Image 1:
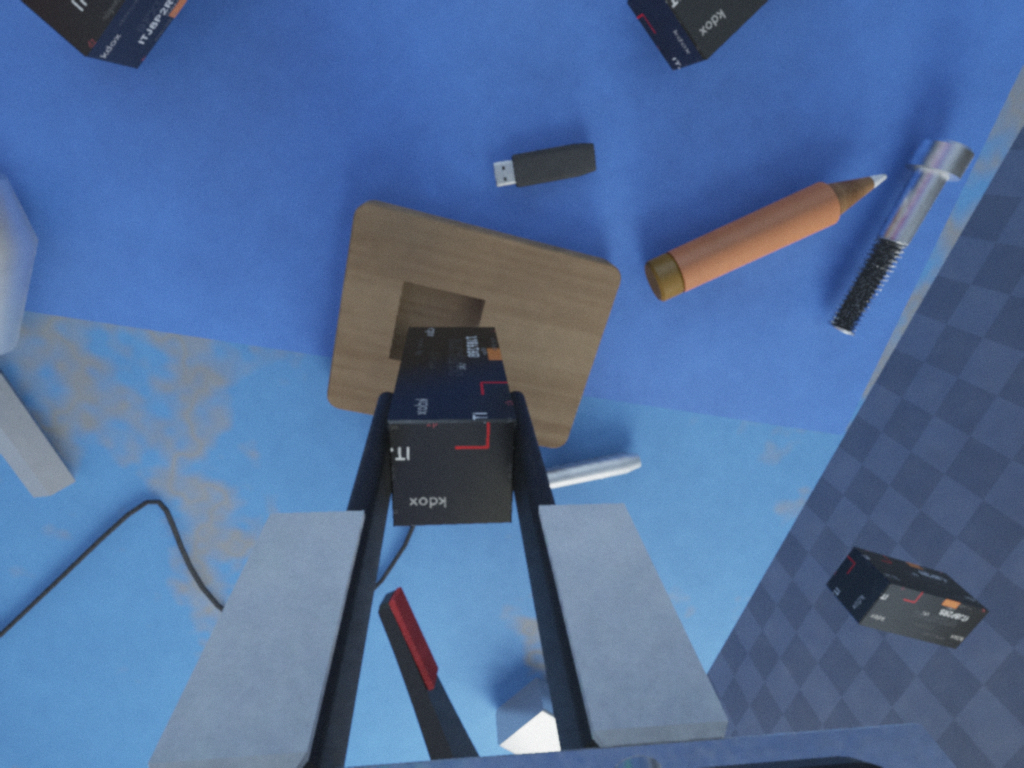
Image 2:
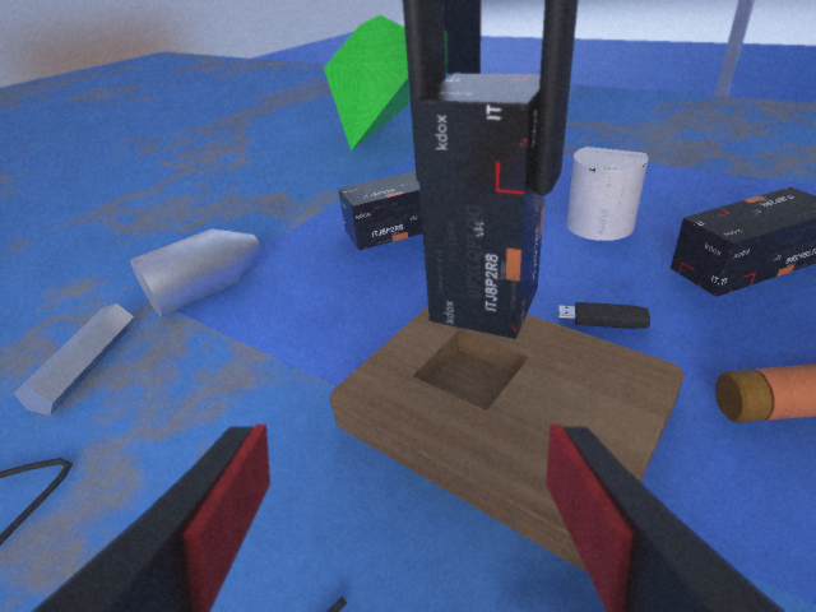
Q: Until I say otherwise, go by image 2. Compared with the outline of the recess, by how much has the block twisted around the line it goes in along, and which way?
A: Anticlockwise, 13°.

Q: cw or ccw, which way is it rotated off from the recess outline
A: ccw

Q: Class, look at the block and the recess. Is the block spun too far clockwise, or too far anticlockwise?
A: anticlockwise

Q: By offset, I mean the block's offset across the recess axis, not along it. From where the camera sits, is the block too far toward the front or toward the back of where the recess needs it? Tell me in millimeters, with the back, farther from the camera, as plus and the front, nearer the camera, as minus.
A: -4.4 mm

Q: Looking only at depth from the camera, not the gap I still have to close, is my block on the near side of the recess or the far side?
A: It's on the near side.

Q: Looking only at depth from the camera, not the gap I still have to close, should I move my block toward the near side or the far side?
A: Toward the far side.

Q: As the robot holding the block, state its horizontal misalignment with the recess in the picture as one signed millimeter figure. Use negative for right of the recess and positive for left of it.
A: -4.7 mm

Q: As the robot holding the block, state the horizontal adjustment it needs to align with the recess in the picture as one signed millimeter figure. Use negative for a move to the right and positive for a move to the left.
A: +4.7 mm
